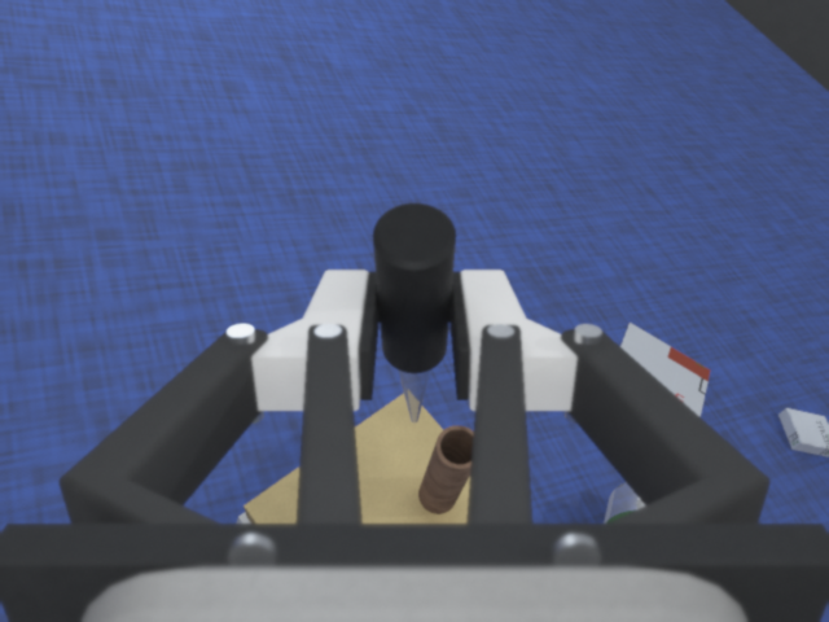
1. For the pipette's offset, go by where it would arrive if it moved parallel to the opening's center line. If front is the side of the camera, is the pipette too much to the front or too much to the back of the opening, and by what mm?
Too much to the front, 5 mm.
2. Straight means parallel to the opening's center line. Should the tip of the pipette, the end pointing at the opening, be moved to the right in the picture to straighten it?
No
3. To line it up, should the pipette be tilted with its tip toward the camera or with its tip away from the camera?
Tilt it 3° with its tip toward the camera.
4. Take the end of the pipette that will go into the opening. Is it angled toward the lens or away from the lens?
Away from the lens
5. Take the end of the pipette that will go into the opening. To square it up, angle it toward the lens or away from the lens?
Toward the lens
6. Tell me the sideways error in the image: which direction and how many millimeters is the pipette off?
Left, 15 mm
